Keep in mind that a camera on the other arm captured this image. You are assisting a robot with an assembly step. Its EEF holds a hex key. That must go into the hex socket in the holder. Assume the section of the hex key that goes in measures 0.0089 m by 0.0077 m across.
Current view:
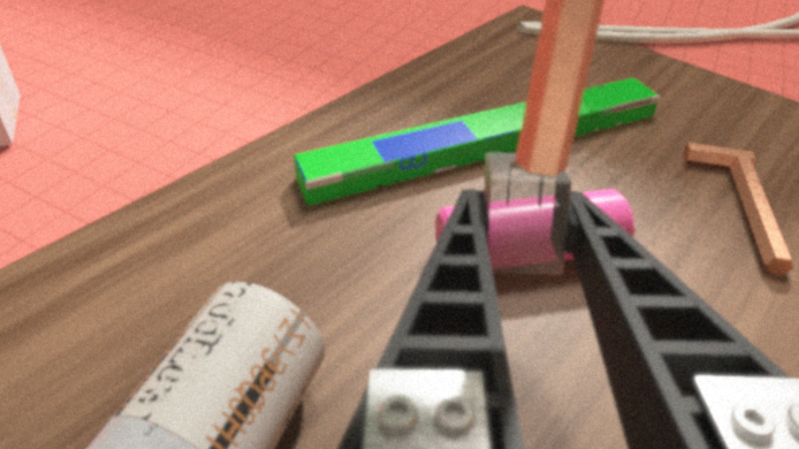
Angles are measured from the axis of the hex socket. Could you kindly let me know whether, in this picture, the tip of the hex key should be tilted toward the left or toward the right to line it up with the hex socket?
The tip should be tilted toward the right.
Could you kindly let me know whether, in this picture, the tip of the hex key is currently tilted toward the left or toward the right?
The tip is tilted toward the left.
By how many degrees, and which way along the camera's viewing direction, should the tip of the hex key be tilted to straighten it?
4° toward the camera
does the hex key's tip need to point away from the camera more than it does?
no
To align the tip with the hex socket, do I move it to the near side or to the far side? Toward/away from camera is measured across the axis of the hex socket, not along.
Far side
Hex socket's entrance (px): (526, 166)
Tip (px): (540, 167)
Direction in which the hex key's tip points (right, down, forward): [-0.10, 0.92, 0.38]
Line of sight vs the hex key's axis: 66°
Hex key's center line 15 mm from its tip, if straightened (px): (547, 83)
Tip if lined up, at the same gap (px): (530, 109)
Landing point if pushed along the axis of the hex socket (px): (533, 241)
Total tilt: 8°
